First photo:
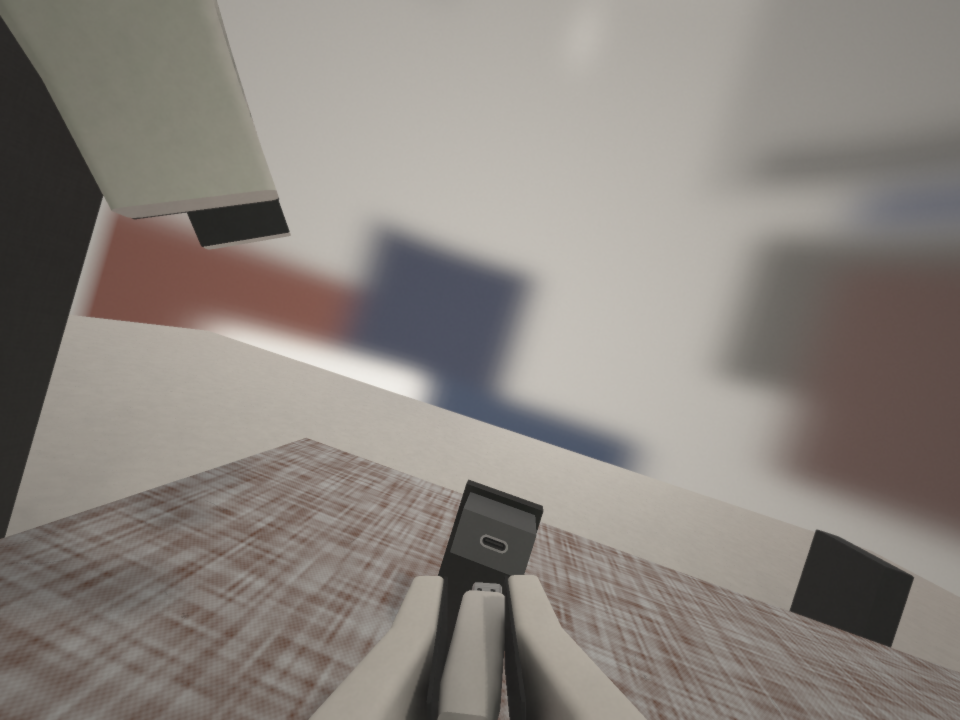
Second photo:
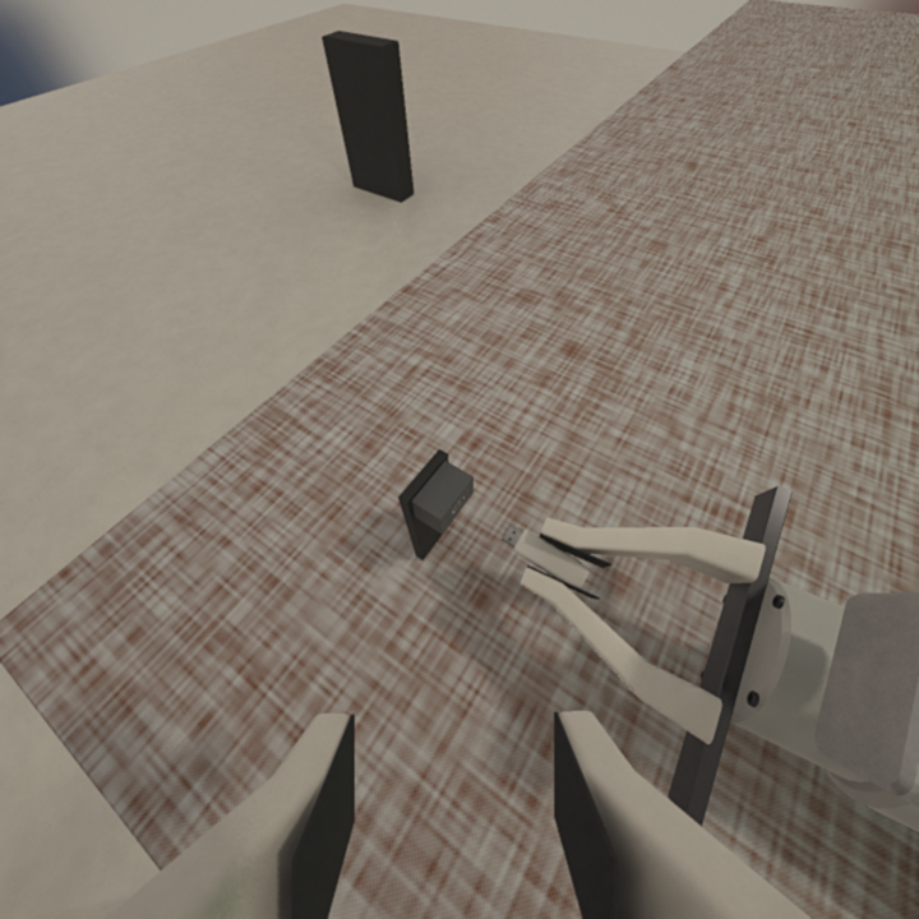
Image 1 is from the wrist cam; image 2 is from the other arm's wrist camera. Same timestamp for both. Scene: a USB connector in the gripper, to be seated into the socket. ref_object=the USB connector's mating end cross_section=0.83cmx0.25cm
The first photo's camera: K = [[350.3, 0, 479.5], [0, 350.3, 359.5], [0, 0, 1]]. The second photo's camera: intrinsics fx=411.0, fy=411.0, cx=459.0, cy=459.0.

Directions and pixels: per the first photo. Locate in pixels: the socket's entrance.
[493, 543]

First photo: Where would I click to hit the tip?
[487, 587]

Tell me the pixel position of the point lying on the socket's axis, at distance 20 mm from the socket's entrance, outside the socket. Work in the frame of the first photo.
[488, 577]

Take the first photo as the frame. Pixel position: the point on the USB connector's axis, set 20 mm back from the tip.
[478, 642]

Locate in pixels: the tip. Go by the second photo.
[506, 532]

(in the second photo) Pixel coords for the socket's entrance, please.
[458, 504]

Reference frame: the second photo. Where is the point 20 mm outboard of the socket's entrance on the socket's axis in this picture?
[493, 526]

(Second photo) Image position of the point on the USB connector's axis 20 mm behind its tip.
[544, 555]

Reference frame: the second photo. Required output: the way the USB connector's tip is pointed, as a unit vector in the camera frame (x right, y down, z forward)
[-0.83, -0.46, 0.32]

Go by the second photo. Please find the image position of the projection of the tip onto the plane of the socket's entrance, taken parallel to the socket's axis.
[458, 503]

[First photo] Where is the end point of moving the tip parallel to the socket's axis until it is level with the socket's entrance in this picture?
[495, 540]

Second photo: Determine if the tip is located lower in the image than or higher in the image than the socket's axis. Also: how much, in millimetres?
0.5 mm higher

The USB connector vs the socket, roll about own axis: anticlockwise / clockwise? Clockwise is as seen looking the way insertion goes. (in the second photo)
Anticlockwise

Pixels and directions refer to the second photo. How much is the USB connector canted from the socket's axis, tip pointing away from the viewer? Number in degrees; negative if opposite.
0.0
